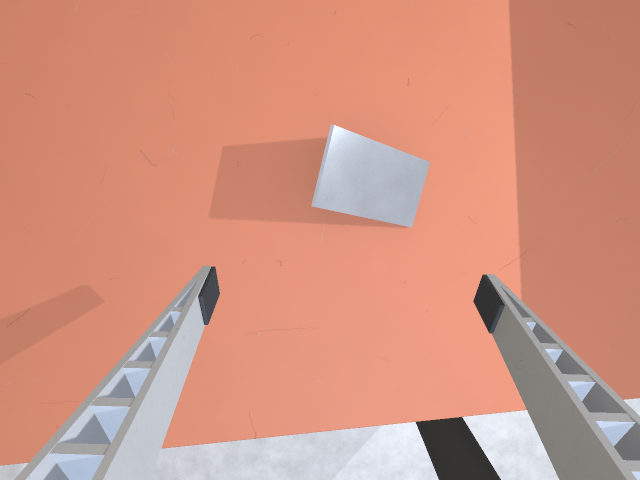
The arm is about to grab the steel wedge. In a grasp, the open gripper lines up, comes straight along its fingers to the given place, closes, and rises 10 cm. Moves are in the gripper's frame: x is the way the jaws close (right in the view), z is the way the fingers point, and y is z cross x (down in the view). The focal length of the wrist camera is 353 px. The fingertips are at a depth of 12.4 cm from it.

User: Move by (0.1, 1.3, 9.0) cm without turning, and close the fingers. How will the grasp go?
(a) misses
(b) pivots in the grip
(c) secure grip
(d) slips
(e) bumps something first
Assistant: d

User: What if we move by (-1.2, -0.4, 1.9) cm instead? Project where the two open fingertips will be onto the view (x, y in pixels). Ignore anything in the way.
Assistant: (197, 238) and (430, 245)
